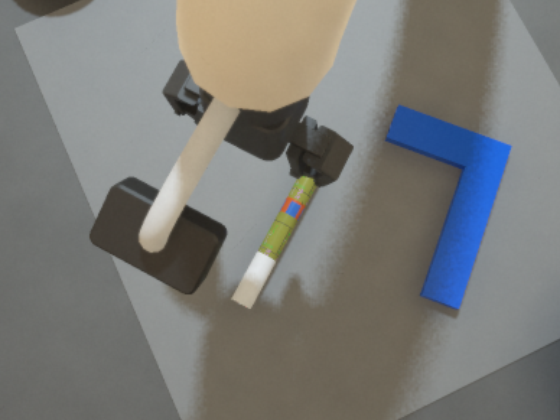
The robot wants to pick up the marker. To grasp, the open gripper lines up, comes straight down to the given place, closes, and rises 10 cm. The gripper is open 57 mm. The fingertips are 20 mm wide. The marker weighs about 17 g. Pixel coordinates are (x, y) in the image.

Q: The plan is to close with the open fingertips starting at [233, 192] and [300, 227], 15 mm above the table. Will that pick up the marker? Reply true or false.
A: false
